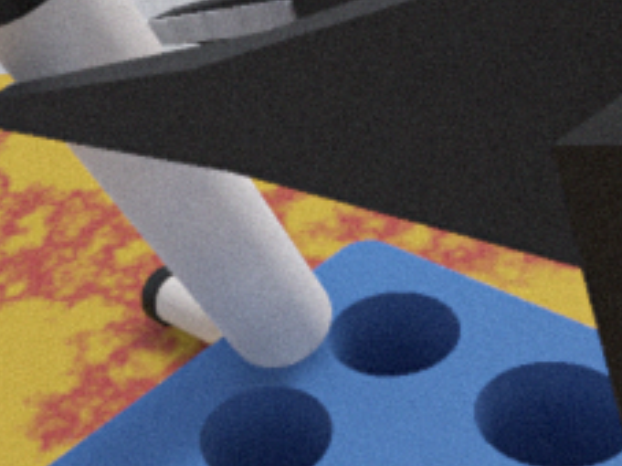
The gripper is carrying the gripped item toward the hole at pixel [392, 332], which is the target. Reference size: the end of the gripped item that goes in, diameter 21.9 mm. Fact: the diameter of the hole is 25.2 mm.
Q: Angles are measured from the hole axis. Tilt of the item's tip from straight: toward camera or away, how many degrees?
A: Away, 17°
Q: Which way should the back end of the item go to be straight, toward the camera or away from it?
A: Away from the camera, by 17°.
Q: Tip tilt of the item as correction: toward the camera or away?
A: As correction, the tip should be tilted 17° toward the camera.
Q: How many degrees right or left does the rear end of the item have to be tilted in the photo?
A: 11° right.
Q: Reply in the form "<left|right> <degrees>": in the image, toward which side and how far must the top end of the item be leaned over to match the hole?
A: right 11
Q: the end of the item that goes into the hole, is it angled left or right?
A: right
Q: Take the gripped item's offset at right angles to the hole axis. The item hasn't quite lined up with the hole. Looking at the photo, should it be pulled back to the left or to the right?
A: It should be pulled back to the right.
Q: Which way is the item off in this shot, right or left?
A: It's off to the left.
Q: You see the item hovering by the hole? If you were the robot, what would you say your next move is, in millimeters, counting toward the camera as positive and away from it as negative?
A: +5.8 mm
